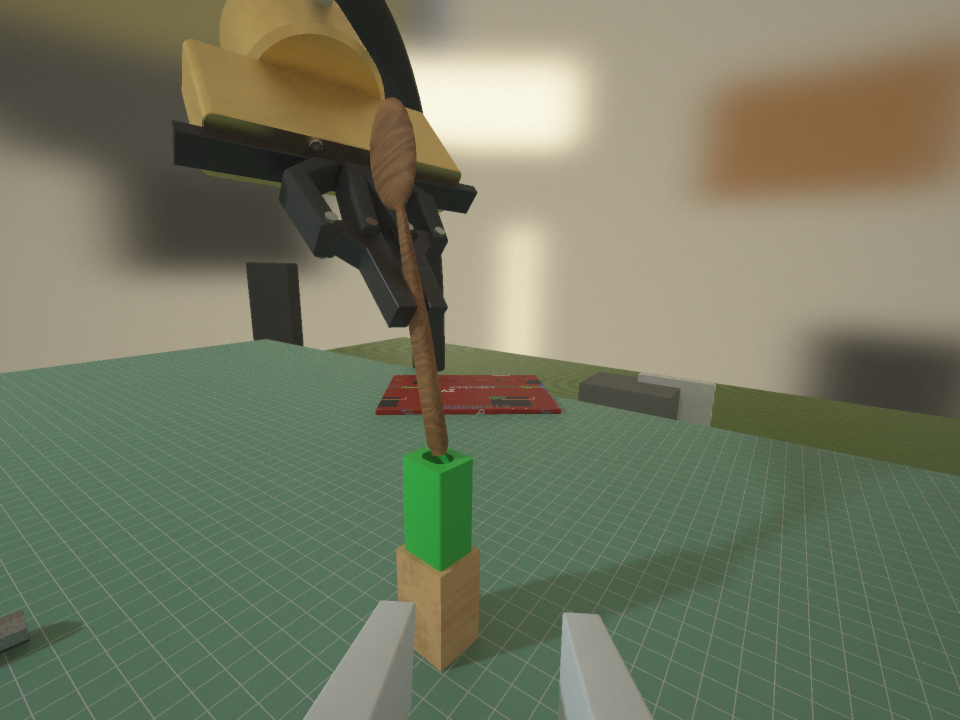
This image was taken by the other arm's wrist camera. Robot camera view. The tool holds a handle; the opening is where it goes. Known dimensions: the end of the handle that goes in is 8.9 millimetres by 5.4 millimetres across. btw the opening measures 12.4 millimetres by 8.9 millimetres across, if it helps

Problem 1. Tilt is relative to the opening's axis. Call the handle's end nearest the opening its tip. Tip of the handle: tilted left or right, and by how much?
Right by 9°
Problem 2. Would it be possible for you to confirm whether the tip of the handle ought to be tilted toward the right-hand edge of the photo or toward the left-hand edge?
It ought to be tilted toward the left-hand edge.
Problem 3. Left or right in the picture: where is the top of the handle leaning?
Left
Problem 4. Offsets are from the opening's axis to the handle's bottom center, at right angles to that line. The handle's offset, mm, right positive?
0.7 mm
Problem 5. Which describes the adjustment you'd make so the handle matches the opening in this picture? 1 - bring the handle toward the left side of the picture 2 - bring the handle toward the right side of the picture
1
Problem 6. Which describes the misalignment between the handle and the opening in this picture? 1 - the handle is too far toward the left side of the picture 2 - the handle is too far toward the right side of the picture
2
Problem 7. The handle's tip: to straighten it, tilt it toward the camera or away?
Away, by 19°.
